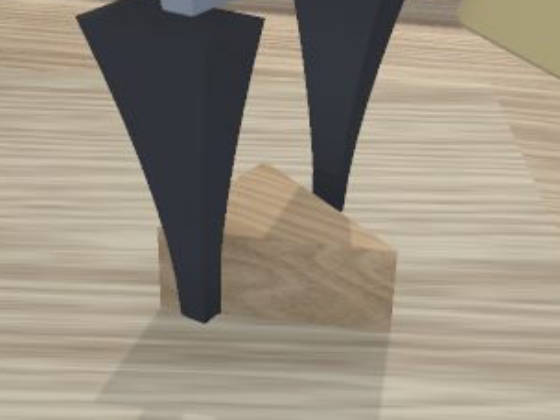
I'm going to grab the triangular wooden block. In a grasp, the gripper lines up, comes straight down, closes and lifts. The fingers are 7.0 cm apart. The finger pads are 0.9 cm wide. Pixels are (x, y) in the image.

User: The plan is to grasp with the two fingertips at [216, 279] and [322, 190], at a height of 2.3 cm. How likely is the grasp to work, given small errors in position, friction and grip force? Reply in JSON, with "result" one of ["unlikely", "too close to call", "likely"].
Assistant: {"result": "likely"}
